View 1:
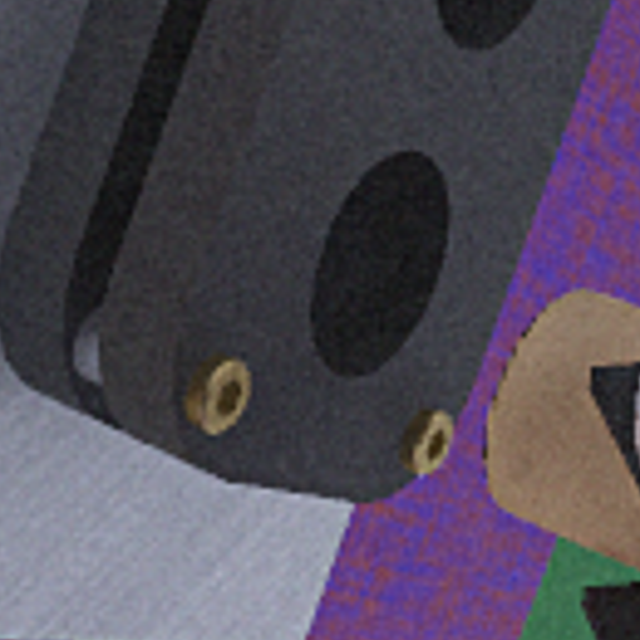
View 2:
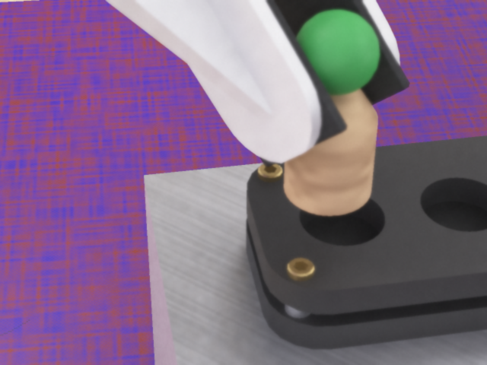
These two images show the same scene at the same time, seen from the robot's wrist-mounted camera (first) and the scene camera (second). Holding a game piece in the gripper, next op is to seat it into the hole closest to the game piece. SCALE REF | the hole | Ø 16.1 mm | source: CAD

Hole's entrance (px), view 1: (382, 265)
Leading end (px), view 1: (544, 399)
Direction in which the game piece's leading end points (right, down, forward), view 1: [-0.70, -0.24, 0.67]
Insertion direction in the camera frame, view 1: [-0.70, -0.24, 0.67]
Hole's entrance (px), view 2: (342, 217)
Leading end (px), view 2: (327, 189)
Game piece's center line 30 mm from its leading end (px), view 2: (337, 44)
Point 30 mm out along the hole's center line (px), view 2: (353, 83)
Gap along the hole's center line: 11 mm
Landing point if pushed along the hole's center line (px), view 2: (323, 237)
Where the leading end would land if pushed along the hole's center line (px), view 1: (394, 341)

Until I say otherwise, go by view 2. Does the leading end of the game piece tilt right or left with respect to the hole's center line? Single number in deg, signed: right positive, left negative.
0

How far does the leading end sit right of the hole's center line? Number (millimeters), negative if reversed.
-3

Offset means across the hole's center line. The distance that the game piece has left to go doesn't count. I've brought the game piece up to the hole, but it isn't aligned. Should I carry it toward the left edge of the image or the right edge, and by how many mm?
The right edge, 3 mm

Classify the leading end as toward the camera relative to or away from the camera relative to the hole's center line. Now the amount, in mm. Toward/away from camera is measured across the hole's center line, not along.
Toward, 6 mm

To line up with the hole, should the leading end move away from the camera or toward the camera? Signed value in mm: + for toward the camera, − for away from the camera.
-6
